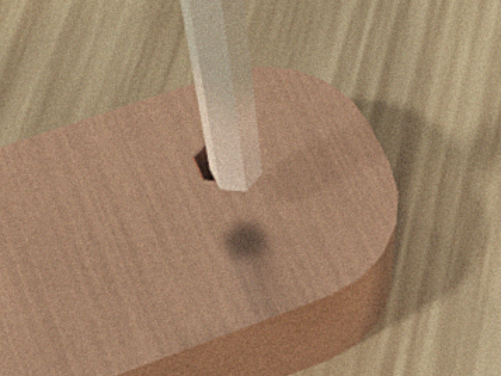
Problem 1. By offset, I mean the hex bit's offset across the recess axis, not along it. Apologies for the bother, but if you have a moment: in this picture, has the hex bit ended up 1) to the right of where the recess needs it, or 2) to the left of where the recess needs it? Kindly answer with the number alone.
1
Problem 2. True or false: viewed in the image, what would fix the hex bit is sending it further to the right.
False
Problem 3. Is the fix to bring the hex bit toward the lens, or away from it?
Away from the lens, 6.3 mm.
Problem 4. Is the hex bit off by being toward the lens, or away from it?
Toward the lens, 6.3 mm.
